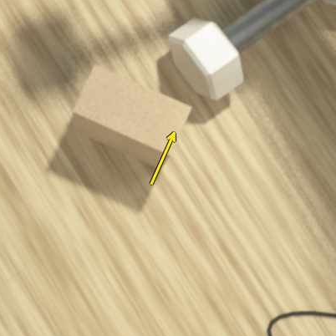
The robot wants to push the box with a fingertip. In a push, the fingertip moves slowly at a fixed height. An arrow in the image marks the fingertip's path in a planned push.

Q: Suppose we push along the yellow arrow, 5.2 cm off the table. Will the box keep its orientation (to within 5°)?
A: No.

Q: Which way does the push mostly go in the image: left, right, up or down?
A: up

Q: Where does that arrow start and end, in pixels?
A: From [151, 183] to [173, 133]
